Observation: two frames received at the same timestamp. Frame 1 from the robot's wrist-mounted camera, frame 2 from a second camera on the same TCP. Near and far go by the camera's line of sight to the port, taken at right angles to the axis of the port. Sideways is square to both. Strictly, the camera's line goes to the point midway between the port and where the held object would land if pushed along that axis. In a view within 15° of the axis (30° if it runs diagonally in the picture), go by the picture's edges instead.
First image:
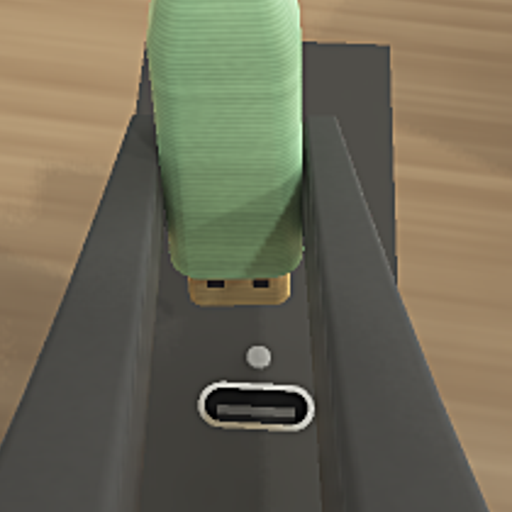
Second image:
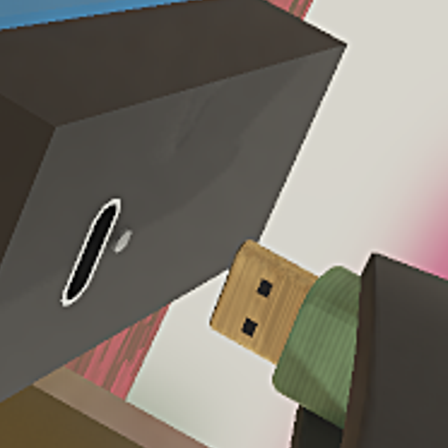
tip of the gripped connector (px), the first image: [239, 293]
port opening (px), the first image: [256, 406]
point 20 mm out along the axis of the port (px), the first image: [257, 274]
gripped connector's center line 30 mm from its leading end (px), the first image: [224, 46]
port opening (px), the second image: [90, 252]
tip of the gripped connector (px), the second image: [228, 282]
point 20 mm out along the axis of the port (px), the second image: [304, 383]
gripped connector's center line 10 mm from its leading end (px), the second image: [336, 343]
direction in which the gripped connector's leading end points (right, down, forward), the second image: [-0.87, -0.42, 0.24]
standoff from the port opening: 10.0 mm
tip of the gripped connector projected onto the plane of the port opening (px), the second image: [127, 221]
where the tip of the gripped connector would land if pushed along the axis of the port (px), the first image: [240, 356]

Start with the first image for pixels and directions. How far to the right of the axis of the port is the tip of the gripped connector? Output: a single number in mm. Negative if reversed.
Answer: -1.4

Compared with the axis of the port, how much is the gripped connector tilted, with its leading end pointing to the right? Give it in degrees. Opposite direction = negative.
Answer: 2

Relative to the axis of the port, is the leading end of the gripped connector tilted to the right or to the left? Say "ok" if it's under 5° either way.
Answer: ok

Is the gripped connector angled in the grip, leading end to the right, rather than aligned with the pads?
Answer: yes

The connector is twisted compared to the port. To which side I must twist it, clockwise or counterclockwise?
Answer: Clockwise

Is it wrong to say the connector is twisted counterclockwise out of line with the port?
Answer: No

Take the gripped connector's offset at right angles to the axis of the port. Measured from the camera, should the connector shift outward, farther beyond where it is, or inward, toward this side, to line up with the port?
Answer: Inward

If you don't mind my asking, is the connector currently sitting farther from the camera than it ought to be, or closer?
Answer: farther
